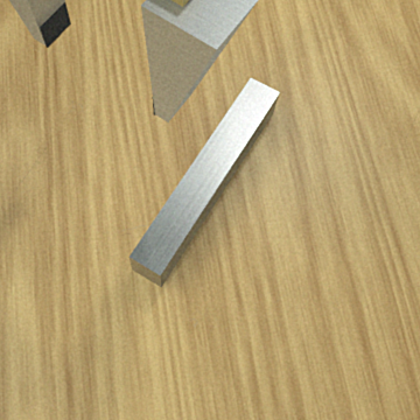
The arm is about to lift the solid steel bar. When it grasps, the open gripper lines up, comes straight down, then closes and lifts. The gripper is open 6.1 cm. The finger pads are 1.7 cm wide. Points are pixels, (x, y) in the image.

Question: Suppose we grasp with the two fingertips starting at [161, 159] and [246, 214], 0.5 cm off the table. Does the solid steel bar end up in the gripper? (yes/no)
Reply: yes
